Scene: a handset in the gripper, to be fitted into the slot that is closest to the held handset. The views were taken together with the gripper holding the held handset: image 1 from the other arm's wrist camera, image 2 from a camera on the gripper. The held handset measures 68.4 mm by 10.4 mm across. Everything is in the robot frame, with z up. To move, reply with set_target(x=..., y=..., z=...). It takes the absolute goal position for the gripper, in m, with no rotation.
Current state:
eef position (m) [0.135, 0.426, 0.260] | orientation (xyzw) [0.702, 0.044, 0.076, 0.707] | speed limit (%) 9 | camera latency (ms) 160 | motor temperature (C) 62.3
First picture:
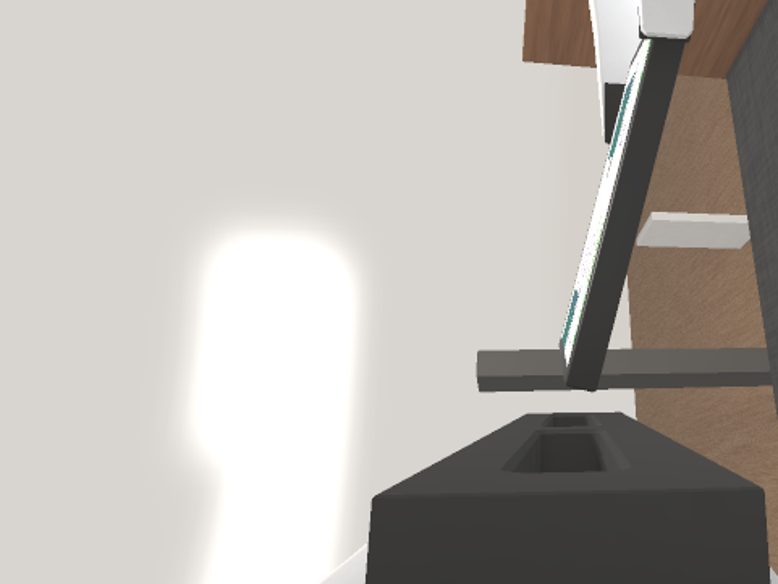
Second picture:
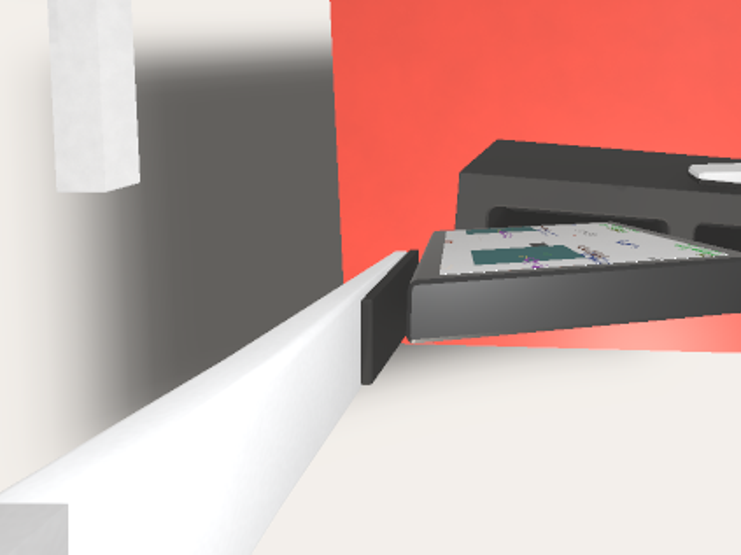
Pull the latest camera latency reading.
160 ms

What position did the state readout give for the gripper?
[0.135, 0.426, 0.260]
